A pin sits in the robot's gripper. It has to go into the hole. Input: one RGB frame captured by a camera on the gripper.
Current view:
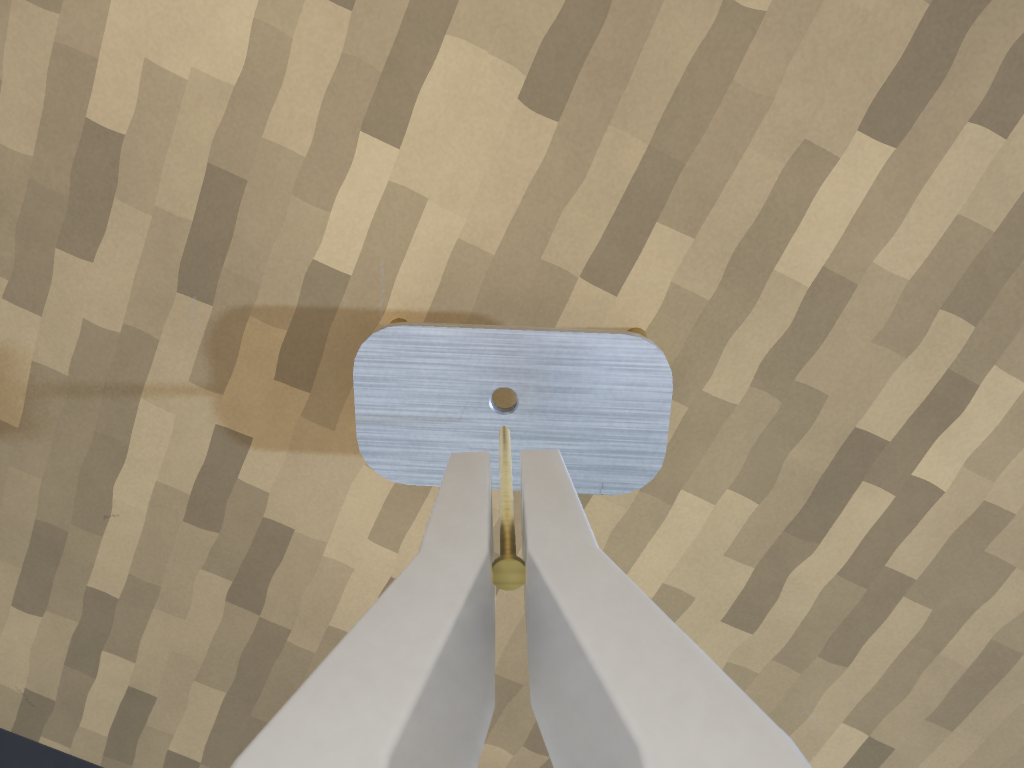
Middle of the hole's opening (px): [503, 400]
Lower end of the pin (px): [504, 425]
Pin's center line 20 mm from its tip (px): [505, 474]
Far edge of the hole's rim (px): [501, 413]
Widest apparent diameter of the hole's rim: 27 px
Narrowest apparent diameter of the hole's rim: 25 px
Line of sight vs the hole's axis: 22°
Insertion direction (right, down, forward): [0.06, -0.34, 0.94]
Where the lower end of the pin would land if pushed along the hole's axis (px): [505, 419]
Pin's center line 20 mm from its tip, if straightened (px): [494, 476]
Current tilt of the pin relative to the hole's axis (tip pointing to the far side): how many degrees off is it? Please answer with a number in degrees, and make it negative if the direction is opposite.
2
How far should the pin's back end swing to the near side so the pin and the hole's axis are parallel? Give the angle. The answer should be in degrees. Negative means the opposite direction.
-2
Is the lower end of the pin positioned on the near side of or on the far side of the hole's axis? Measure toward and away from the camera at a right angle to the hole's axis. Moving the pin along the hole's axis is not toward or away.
Far side
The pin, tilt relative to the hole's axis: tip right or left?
Left
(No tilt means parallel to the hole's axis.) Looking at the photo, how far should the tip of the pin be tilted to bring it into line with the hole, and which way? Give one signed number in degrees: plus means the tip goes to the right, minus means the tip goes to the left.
5°
